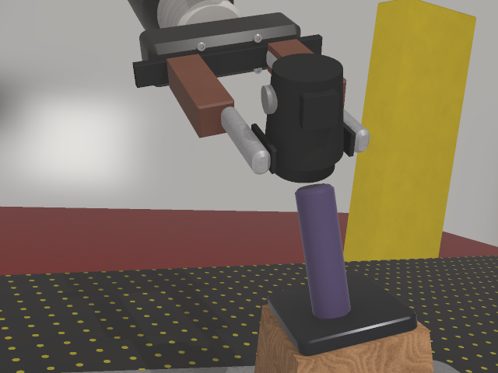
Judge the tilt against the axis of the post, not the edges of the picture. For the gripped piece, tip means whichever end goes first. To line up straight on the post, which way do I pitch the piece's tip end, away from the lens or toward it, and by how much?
Toward the lens, 25°
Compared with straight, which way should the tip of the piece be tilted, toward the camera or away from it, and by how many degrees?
Toward the camera, 25°
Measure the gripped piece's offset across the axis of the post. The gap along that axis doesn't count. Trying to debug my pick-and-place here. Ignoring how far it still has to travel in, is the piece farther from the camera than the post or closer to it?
Farther
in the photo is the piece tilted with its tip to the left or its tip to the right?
left
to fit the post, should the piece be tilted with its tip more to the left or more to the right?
right
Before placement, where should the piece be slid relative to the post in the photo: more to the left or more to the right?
It should be slid more to the right.
